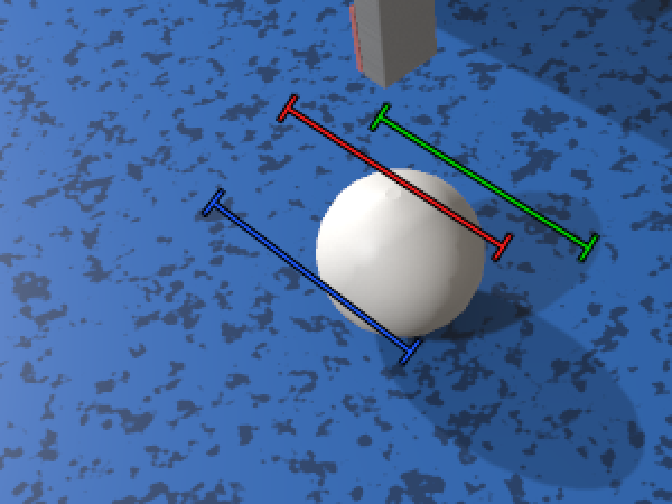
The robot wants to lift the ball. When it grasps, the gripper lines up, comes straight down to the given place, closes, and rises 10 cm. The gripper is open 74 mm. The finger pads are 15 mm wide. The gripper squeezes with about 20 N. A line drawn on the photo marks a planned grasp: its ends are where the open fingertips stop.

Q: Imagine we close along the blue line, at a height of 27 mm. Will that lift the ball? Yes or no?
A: No
